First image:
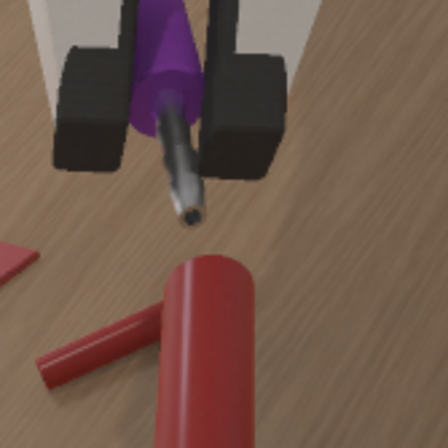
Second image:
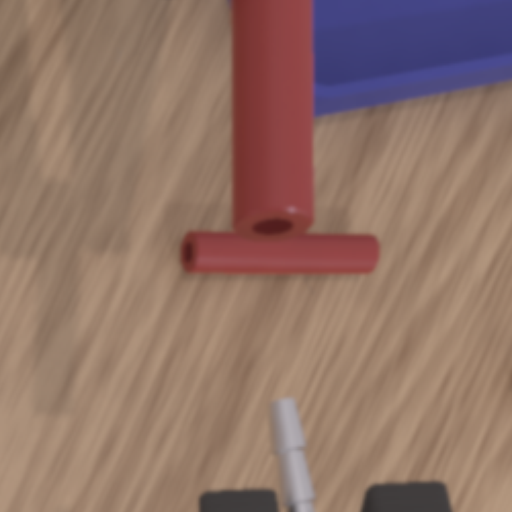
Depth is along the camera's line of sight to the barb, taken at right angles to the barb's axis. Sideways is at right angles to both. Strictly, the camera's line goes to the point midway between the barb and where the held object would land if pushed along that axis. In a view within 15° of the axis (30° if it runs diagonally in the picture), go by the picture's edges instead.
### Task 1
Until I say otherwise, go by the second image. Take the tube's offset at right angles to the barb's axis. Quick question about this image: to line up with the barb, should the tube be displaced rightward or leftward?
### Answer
It should be displaced leftward.

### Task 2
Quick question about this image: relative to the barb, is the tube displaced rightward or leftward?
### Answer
It's displaced rightward.

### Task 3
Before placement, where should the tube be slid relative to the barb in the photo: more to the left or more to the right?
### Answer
It should be slid more to the left.

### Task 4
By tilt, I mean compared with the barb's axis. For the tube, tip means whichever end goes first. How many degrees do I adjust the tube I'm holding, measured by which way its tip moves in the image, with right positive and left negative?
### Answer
9°

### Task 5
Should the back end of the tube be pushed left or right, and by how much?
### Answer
Left, 9°

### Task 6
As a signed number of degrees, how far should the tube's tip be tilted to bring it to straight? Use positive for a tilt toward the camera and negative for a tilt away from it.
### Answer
-3°

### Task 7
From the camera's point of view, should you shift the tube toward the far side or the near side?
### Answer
The far side

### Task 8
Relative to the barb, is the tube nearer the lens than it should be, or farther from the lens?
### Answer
Nearer
